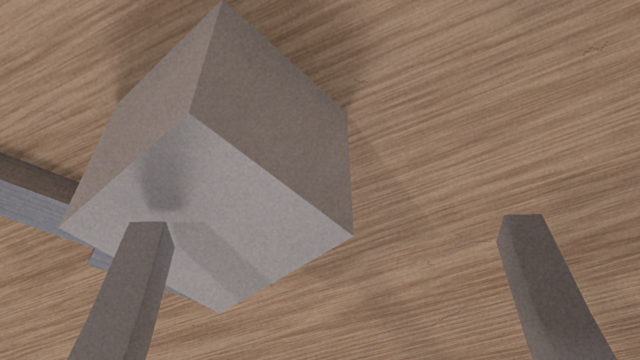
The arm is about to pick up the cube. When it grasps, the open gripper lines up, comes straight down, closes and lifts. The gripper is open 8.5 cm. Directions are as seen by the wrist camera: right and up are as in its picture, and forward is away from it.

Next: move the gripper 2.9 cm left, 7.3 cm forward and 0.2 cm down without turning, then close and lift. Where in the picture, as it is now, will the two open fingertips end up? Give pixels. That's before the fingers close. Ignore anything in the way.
(147, 221) and (362, 217)

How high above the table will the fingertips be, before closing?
1.8 cm

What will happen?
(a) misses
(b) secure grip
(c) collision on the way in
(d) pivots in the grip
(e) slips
e
